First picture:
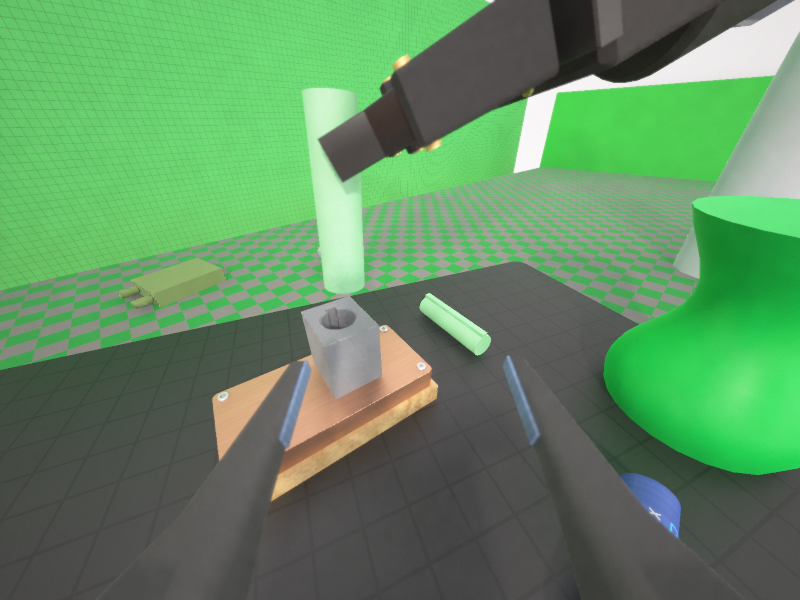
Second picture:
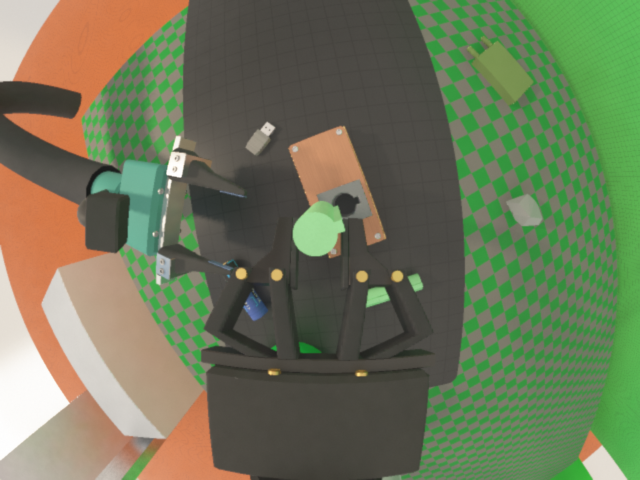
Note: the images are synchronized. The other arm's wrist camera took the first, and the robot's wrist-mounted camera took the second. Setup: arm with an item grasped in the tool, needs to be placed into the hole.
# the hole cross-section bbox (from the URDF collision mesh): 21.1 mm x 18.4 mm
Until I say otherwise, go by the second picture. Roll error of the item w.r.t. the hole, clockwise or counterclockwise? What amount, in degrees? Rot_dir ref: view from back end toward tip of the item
clockwise, 2.2 deg
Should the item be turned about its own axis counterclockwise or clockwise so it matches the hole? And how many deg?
counterclockwise, 2.2 deg
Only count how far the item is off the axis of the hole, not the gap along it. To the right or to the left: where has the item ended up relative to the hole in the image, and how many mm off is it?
To the left, 14 mm
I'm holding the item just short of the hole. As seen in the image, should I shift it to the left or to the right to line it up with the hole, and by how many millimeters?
To the right, 14 mm
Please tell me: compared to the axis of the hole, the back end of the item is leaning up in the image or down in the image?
down
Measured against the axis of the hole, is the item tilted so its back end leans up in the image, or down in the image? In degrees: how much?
down, 3.1 deg
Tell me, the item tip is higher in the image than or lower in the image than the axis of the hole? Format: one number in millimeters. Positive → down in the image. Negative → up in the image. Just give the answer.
6
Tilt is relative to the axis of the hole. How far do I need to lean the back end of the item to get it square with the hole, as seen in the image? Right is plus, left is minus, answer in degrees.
-3.9°
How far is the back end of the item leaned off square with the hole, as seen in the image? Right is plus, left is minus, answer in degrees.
3.9°
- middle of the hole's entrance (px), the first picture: (338, 317)
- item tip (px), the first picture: (344, 284)
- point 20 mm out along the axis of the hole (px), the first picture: (332, 284)
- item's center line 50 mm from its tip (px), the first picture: (335, 156)
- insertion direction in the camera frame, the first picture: [0.01, 0.84, 0.54]
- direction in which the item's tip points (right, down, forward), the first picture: [-0.03, 0.88, 0.47]
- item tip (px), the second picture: (322, 214)
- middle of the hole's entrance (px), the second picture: (344, 204)
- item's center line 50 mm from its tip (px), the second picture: (317, 226)
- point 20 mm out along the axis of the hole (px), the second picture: (343, 205)
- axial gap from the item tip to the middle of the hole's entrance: 27 mm
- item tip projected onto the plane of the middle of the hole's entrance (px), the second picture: (326, 212)
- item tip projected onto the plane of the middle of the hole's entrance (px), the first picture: (351, 332)
